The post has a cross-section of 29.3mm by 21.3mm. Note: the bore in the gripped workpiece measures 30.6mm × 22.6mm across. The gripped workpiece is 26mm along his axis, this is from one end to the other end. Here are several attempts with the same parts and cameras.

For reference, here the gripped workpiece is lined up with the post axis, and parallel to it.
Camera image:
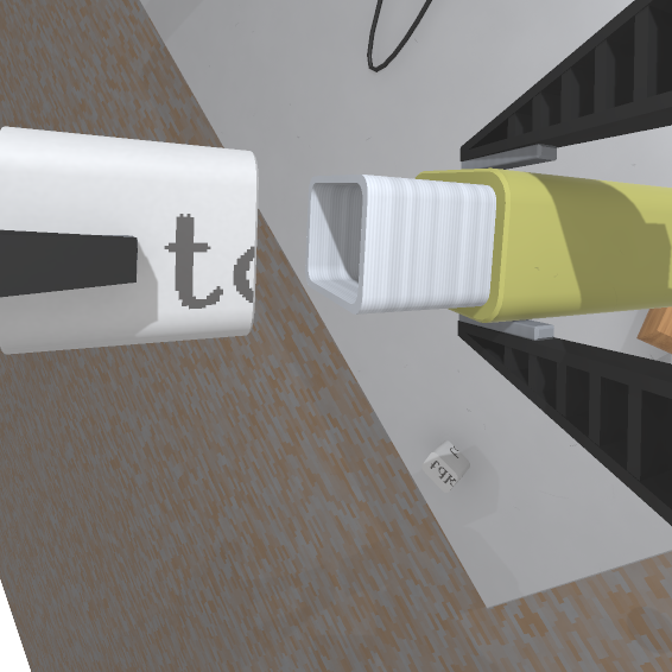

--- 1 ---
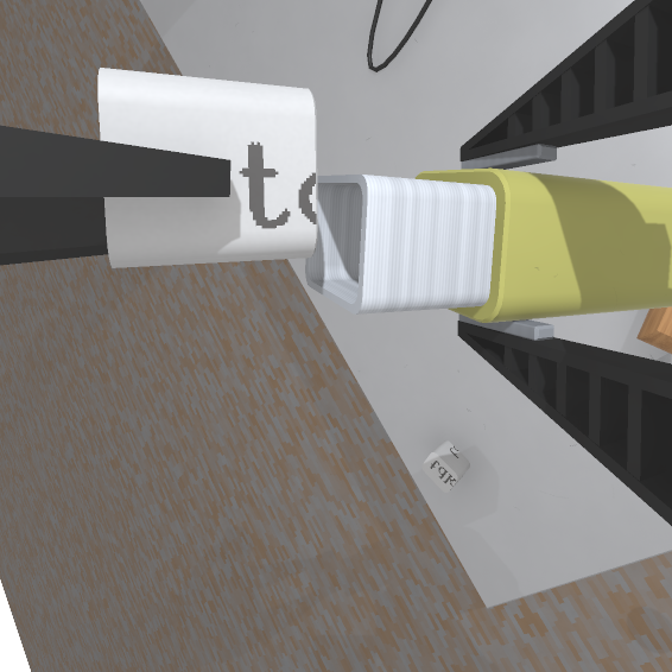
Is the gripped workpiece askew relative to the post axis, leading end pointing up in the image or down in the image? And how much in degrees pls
up, 3°
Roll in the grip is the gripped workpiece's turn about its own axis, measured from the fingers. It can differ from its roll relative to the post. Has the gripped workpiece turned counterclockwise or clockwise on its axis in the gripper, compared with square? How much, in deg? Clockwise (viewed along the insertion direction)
0°
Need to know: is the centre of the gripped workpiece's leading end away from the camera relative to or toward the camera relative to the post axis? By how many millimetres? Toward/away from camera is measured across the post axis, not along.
away, 3 mm
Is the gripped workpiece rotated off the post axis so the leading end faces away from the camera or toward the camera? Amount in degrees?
toward, 3°
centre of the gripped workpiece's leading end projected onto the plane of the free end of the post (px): [327, 178]

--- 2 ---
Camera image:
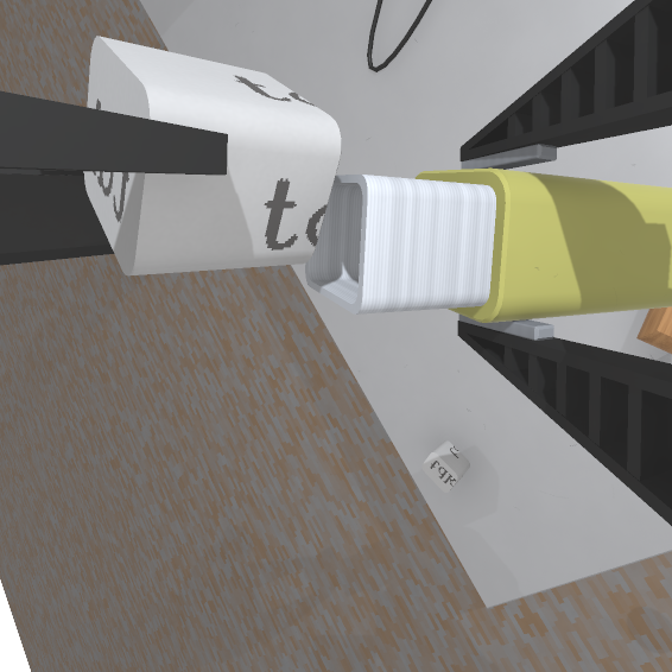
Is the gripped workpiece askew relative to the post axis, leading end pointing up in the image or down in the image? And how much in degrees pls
up, 1°
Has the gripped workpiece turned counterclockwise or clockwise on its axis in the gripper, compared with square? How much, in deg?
clockwise, 24°
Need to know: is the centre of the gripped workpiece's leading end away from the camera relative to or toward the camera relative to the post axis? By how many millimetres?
away, 6 mm
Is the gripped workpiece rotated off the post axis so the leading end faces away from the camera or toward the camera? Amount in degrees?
away, 14°
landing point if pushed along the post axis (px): [322, 167]

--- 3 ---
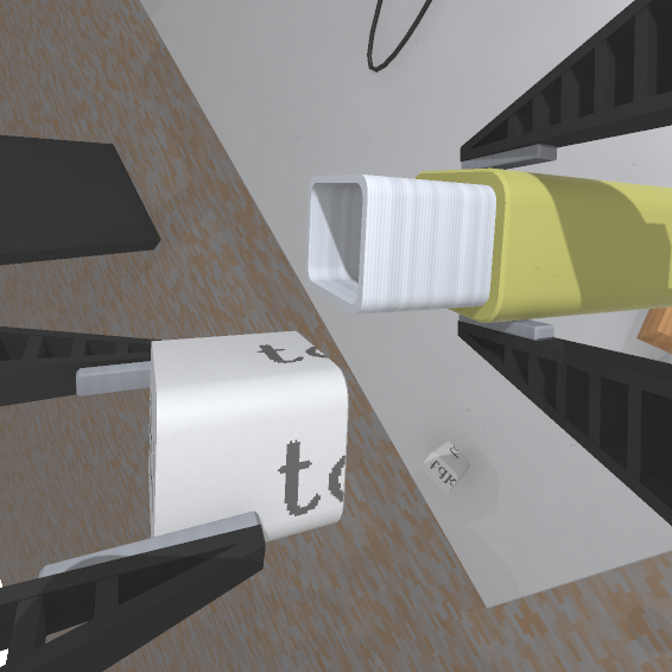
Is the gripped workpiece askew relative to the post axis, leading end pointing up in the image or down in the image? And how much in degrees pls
0°
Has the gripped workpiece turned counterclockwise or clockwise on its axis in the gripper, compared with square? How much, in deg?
counterclockwise, 17°
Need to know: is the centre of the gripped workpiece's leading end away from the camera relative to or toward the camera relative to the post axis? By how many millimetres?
away, 11 mm
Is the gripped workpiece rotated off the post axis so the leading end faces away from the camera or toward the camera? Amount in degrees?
away, 1°
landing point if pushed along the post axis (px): [319, 413]

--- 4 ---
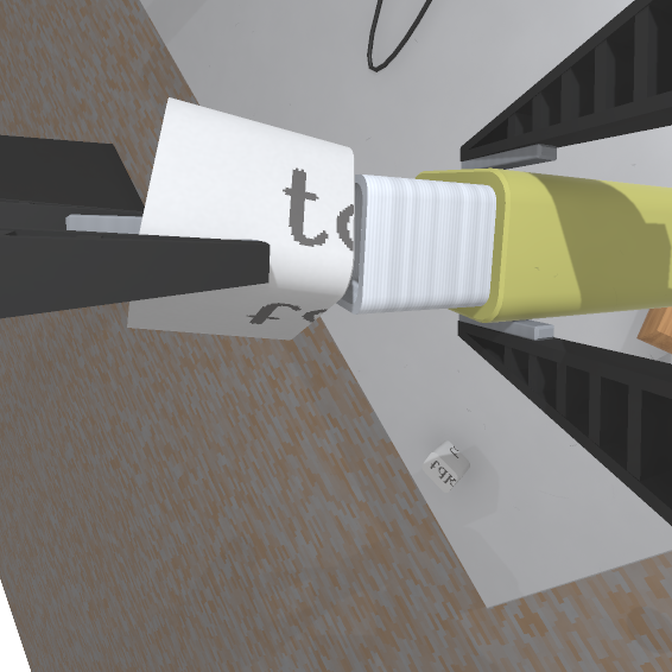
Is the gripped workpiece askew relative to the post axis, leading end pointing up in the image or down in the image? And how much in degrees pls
down, 9°
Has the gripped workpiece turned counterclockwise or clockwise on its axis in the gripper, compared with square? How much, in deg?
counterclockwise, 29°
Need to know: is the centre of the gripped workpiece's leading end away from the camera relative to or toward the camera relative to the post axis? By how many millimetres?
0 mm
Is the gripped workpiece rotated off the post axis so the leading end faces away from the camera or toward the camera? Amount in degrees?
toward, 2°
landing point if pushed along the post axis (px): [332, 250]

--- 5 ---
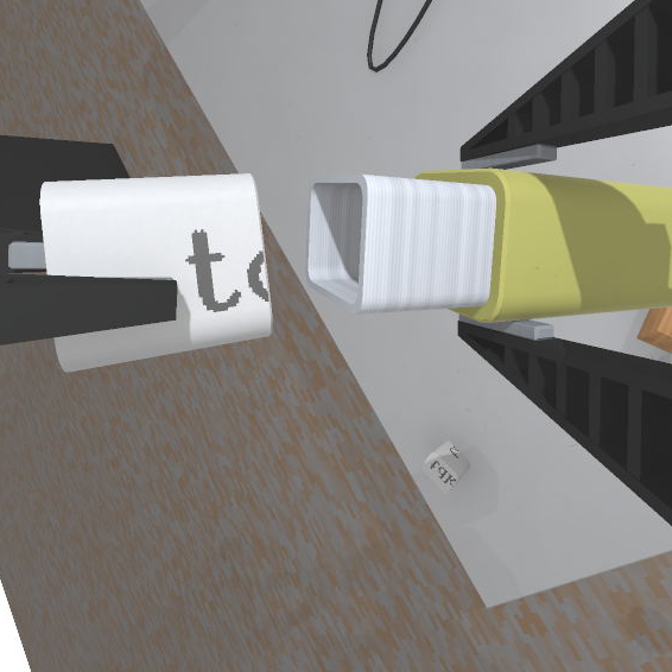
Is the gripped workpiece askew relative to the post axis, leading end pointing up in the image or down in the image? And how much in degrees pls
up, 7°
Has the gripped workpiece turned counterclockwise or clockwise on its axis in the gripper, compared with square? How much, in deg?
counterclockwise, 11°
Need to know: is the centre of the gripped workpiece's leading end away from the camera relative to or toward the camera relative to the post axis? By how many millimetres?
away, 8 mm
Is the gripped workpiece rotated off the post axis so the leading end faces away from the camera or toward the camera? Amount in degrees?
toward, 4°
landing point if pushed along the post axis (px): [317, 258]

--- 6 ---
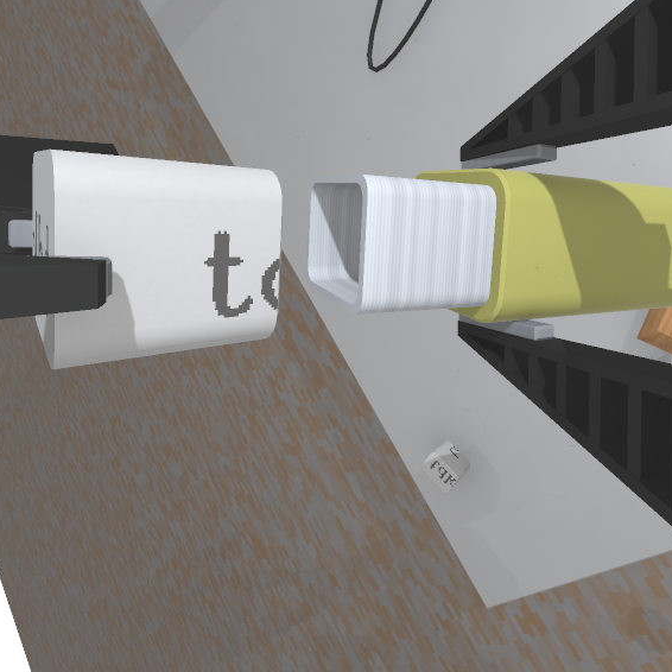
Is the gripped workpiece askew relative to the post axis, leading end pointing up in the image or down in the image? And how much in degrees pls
up, 1°
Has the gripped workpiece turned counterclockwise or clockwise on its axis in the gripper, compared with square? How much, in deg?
0°
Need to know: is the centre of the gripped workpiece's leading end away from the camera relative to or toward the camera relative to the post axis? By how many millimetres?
away, 5 mm
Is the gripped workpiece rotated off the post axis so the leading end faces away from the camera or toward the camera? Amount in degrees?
away, 12°
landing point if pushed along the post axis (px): [322, 245]

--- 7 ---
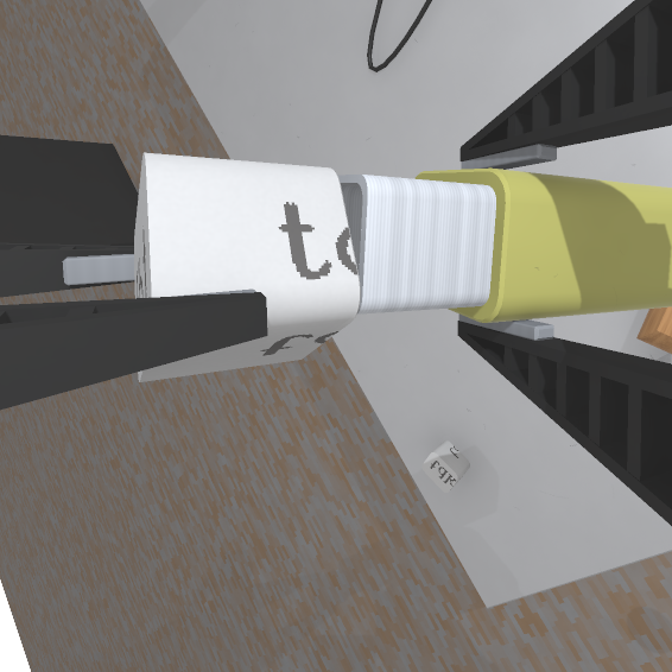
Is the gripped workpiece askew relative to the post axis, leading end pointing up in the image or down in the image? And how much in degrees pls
up, 1°
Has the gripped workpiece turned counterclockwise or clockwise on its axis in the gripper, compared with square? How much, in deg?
counterclockwise, 30°
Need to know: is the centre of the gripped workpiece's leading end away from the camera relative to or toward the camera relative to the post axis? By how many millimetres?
away, 1 mm
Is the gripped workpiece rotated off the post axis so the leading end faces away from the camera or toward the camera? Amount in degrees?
away, 3°
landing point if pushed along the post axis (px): [329, 270]
